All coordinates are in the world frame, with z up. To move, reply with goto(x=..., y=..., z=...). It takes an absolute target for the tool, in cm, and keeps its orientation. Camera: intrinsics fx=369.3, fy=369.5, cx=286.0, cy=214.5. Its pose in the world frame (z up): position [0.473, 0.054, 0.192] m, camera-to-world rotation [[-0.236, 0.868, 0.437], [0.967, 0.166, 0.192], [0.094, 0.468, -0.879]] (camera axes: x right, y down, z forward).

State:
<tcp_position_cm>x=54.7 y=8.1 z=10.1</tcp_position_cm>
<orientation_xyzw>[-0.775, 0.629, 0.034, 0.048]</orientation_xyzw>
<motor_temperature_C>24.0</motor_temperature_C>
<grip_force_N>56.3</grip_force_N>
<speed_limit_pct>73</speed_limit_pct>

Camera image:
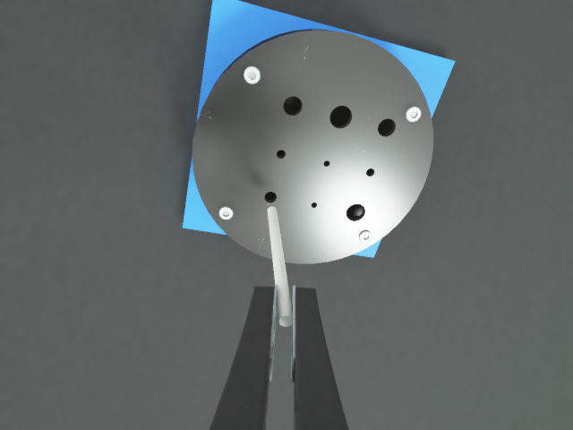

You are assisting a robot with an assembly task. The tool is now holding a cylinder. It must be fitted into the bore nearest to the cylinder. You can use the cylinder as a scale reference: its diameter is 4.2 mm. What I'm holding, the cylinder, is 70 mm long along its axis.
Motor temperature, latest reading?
24.0 C
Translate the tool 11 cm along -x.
goto(x=43.7, y=8.1, z=10.1)
